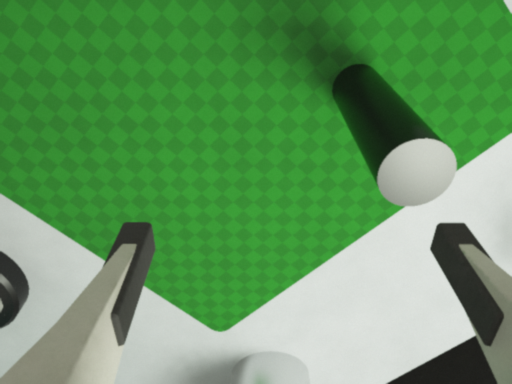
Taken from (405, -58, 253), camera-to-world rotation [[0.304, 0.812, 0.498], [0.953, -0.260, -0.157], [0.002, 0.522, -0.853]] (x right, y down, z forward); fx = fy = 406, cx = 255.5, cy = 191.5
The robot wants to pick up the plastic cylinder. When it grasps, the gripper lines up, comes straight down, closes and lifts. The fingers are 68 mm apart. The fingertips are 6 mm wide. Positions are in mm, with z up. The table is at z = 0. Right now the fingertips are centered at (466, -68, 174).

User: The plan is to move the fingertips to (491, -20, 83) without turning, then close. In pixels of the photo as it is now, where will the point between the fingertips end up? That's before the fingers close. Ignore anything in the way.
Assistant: (396, 129)

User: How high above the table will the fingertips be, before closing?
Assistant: 83 mm

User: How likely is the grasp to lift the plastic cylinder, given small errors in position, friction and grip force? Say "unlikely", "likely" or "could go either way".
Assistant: likely
